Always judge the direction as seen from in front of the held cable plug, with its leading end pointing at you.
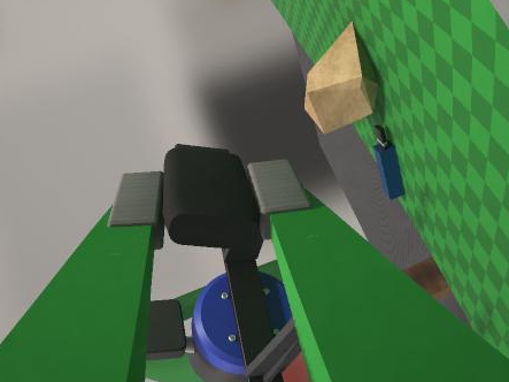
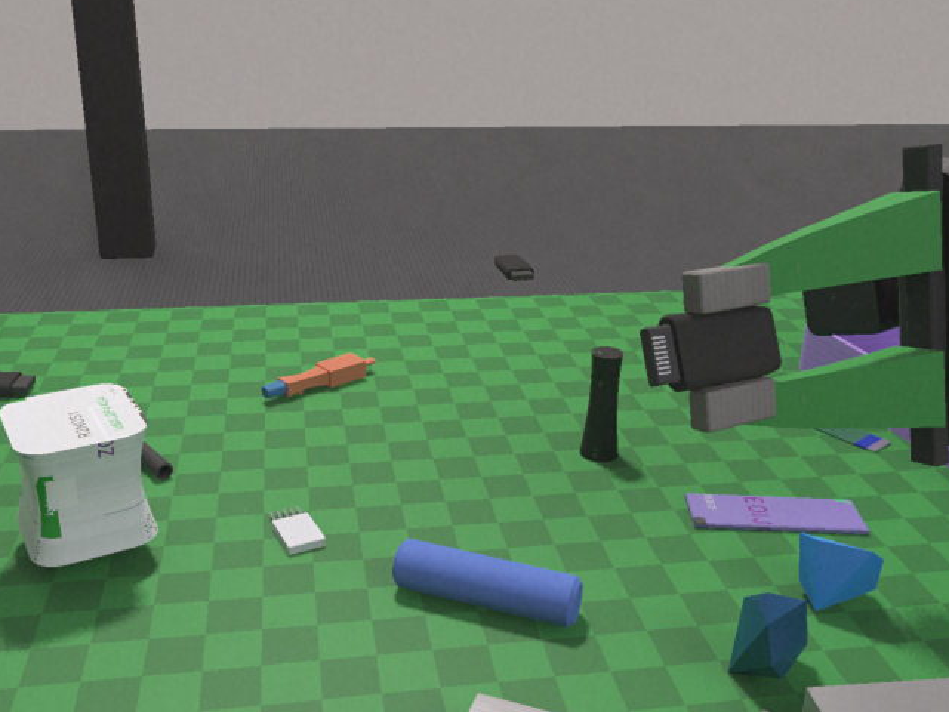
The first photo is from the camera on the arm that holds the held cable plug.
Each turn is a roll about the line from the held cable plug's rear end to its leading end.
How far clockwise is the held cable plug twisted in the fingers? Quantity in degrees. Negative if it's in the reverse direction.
-13
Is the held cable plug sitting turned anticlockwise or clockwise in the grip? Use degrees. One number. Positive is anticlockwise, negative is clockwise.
13
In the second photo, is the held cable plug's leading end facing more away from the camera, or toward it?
toward
